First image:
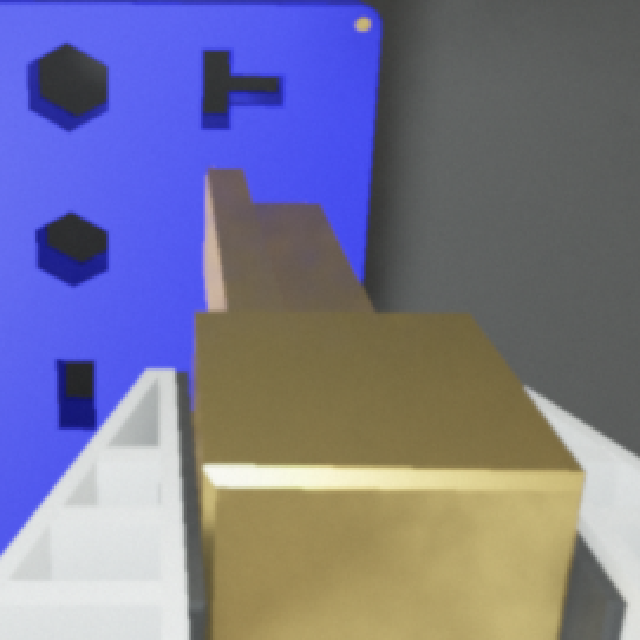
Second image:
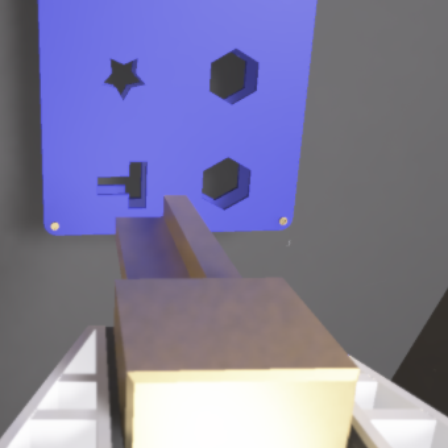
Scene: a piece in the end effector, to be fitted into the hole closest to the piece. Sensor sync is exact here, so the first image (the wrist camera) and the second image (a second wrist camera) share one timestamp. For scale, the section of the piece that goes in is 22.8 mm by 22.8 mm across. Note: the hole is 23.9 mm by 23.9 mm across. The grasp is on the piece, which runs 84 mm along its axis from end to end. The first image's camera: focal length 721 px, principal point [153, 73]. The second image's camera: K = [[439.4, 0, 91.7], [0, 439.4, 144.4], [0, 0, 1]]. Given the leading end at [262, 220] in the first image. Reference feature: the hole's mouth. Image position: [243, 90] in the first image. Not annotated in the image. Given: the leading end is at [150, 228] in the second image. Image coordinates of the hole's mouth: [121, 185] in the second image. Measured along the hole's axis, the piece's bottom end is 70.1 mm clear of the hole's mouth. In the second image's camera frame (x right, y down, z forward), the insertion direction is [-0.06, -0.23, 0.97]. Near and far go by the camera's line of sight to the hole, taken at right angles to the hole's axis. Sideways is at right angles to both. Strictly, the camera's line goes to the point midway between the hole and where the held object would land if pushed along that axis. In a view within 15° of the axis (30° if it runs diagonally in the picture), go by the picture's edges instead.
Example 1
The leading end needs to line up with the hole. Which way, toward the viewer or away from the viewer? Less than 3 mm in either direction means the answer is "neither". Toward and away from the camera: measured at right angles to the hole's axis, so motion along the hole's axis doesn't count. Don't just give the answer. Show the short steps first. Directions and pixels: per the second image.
The second image: leading end at [150, 228], hole at [121, 185]
The first image: leading end at [262, 220], hole at [243, 90]
Let g be the gap along the axis, d the offset away from the second image's camera, and s the offset to the right in the second image
s ≈ 3.9 mm
In the second image it looks 16.1 mm out along the axis: 0.34 g + 0.94 d - 0.03 s = 16.1
In the first image it looks 26.4 mm out along the axis: 0.26 g - 0.96 d + 0.11 s = 26.4
Solving: g = 70.0 mm, d = -8.1 mm
So: away
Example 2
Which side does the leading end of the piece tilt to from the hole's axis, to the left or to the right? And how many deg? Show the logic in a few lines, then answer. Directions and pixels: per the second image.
Leading end at [150, 228]
50 mm back along its center line: [184, 322]
If it were straight, that would be at [192, 322]
The difference has a component of 7.8 px to the left
At about 4.59 px/mm, that's 7.8 / 4.59 = 1.7 mm
Its back end leans asin(1.7 / 50) = 2° that way, so its leading end points to the right
So: right, 2°
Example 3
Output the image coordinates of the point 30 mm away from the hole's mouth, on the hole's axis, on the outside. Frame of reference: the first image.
[251, 120]
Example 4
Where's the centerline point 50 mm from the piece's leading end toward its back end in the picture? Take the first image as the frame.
[309, 381]
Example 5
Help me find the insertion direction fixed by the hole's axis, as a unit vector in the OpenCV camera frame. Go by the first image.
[0.06, -0.23, 0.97]
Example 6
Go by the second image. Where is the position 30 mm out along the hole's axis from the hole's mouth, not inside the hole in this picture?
[130, 208]
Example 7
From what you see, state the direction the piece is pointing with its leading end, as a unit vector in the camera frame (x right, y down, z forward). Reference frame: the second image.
[-0.02, -0.23, 0.97]
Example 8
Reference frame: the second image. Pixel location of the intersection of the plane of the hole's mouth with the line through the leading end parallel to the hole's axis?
[123, 168]
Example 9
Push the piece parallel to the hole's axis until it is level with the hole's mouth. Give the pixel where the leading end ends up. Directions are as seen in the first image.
[240, 119]
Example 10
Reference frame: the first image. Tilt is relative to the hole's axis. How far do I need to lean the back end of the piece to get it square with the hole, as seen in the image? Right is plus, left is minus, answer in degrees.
-2°
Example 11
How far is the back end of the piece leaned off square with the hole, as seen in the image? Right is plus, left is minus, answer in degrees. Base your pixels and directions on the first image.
2°
